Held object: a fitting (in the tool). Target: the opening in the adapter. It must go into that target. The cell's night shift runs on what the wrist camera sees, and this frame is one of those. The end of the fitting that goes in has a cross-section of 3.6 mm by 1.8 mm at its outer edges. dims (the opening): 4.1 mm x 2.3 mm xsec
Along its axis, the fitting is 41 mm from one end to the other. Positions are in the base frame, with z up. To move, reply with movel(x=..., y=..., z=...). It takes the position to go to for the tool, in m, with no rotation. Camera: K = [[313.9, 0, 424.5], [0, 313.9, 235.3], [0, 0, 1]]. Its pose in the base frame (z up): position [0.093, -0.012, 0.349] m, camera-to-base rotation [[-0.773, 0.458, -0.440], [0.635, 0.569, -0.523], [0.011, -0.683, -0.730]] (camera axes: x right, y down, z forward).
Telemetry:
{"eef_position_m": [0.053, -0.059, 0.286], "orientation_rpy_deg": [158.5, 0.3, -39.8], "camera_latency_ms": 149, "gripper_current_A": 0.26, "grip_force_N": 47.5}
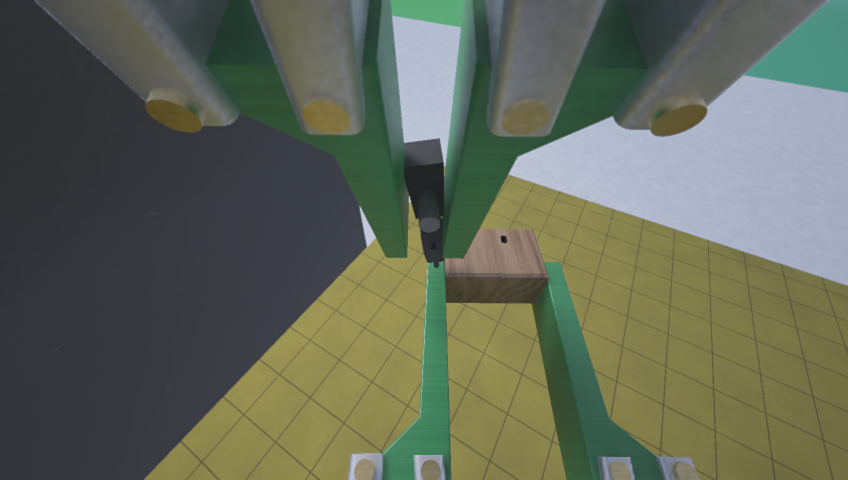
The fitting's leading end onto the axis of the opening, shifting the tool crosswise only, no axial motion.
movel(x=0.026, y=-0.054, z=0.286)
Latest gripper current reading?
0.26 A
